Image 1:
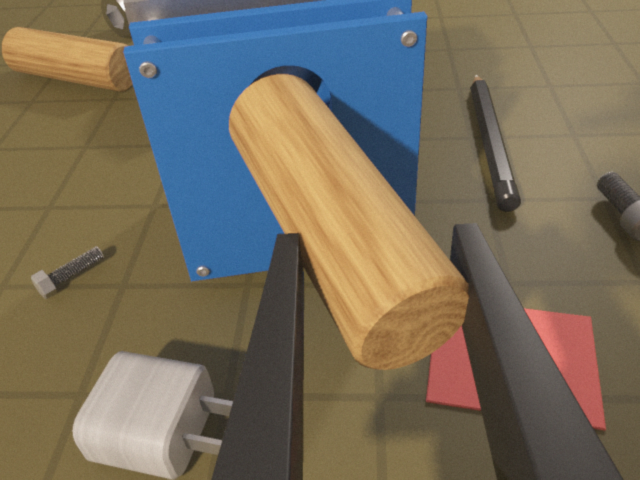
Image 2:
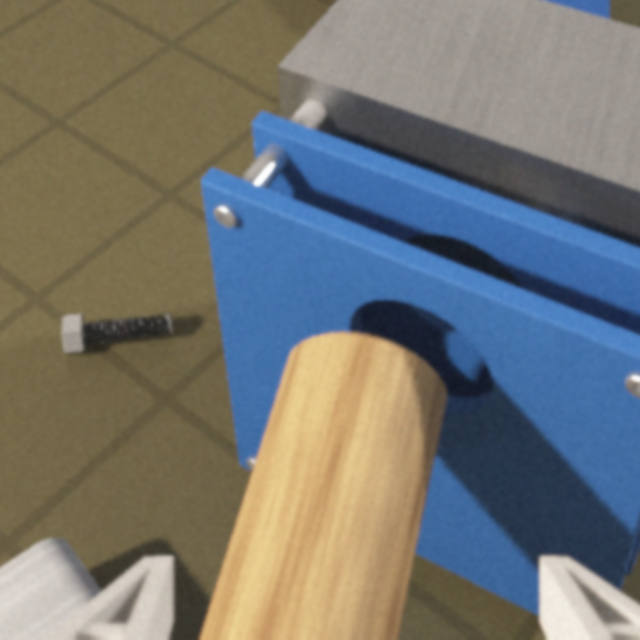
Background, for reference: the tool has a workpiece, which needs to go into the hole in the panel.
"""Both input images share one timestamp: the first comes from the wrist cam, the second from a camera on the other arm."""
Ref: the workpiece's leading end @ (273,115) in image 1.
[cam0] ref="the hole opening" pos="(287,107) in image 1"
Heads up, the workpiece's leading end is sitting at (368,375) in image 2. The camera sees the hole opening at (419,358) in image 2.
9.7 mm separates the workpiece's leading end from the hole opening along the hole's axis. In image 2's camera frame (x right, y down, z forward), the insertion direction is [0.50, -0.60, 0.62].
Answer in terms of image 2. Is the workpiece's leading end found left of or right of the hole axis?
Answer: Left

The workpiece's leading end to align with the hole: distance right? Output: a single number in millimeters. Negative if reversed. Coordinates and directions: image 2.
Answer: 5.8

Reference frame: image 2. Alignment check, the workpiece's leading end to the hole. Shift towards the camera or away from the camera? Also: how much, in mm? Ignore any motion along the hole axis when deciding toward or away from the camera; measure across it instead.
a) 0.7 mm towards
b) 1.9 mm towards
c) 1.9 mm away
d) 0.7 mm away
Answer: c

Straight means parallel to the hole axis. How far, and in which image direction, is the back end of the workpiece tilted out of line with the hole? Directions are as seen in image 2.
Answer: 16° to the right

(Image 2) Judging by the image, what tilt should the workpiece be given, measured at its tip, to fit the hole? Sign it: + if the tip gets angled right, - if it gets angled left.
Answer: 16°
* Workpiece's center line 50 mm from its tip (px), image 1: (346,225)
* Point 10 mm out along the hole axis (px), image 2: (393,400)
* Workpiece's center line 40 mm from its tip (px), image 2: (307,605)
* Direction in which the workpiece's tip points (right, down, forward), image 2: [0.25, -0.71, 0.65]
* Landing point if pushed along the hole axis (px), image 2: (394,334)
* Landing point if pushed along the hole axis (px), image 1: (270,99)

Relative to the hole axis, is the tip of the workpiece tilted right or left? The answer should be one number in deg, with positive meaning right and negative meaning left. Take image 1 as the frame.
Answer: -15

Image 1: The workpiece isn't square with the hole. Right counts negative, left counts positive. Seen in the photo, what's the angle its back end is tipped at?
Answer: -15°
